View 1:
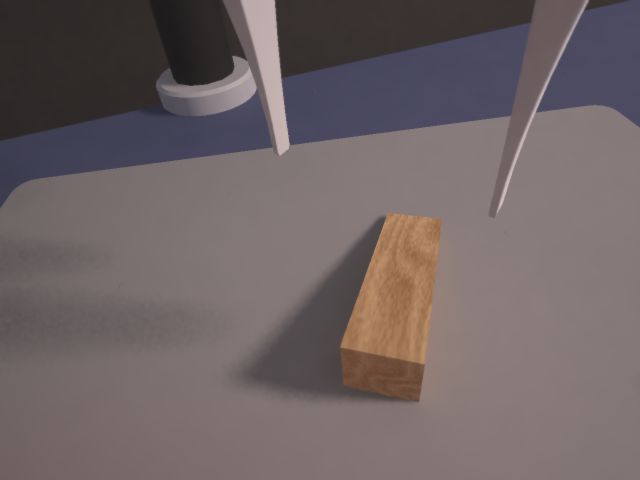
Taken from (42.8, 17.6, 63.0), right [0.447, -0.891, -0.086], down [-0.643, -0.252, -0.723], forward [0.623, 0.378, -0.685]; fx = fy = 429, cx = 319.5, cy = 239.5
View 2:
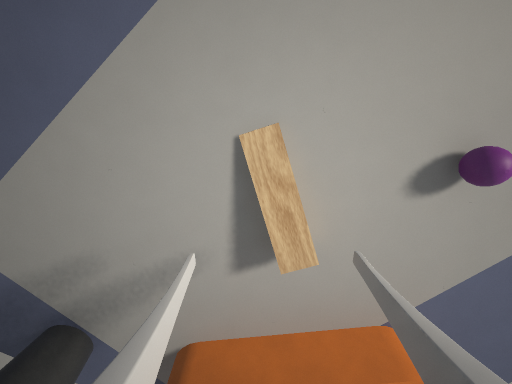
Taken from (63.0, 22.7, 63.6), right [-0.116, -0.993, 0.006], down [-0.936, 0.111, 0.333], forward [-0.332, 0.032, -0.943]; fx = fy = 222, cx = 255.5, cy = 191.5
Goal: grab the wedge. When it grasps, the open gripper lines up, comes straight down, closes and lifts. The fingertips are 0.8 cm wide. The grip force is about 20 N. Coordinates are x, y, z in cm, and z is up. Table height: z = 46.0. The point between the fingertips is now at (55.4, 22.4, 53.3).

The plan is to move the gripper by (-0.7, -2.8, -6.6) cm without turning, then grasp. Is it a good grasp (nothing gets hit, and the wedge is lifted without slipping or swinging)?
Yes
